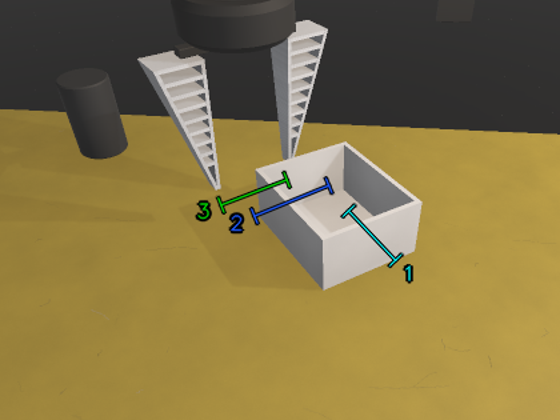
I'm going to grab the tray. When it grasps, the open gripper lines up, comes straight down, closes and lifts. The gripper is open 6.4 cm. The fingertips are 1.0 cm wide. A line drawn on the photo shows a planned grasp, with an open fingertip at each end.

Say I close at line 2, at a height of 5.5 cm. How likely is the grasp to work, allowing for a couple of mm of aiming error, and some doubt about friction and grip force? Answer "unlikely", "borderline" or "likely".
unlikely
